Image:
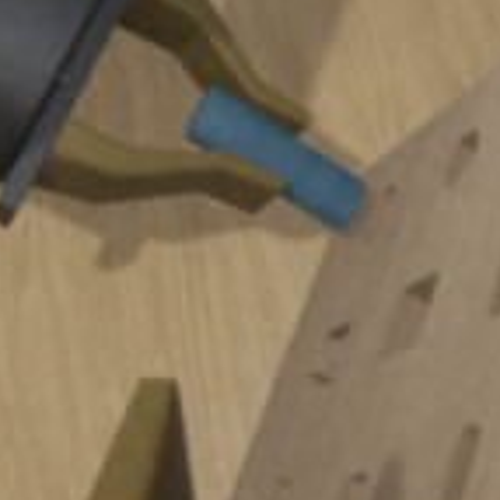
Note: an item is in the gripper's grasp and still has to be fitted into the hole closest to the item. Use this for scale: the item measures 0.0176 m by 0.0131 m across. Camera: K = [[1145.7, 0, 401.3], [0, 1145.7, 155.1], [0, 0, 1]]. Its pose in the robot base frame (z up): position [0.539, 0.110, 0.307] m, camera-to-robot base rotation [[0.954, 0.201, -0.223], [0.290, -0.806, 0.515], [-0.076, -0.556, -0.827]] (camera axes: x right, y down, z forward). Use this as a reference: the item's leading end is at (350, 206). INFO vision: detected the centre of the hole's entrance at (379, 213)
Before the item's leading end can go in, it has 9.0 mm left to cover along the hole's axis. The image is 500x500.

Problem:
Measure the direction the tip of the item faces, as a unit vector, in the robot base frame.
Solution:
[0.78, -0.01, -0.62]
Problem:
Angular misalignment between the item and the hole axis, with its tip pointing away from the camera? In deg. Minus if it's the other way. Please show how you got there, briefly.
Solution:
If it were straight, the item would be seen about 75° from end-on
It's seen about 71° from end-on
Its tail end leans 75 - 71 = 4° towards the camera, so its tip points away from the camera
Final answer: 4
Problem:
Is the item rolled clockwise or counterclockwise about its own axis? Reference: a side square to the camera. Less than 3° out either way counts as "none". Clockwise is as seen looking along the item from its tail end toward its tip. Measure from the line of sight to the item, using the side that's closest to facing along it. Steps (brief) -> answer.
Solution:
Across its tip, its midline runs from (341, 229) to (360, 182)
Square to the camera, that would run from (335, 229) to (365, 182)
So it's rolled about 28° counterclockwise
Final answer: Counterclockwise
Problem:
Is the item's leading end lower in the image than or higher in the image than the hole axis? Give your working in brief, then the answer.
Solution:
Tip at (350, 206), hole at (379, 213)
Gap along the axis ≈ 9.0 mm
Pushed straight in, it lands at (376, 220)
Its miss has a component of 6.9 px down in the image
Scale that way ≈ 3.44 px/mm
Offset = 6.9 / 3.44 = 2.0 mm
Final answer: Lower
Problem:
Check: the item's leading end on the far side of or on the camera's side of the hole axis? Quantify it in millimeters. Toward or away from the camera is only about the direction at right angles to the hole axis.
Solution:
Unclear from this view: somewhere between 14.0 mm to the camera's side and 1.0 mm to the far side. I'd look again from closer, or from another side.
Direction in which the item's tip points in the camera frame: [0.79, 0.51, 0.33]
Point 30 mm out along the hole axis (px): (290, 165)
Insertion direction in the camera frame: [0.84, 0.48, 0.27]
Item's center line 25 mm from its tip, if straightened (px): (275, 164)
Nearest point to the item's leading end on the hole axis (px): (353, 199)
